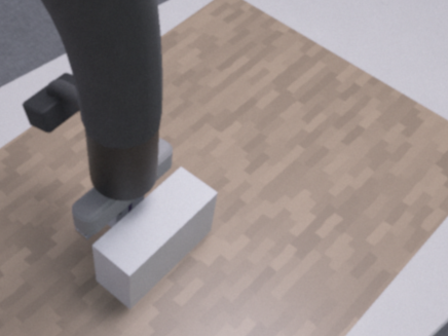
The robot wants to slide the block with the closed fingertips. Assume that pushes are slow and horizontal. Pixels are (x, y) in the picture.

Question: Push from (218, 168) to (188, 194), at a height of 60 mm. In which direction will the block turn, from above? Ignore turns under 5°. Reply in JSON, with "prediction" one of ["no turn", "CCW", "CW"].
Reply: {"prediction": "no turn"}
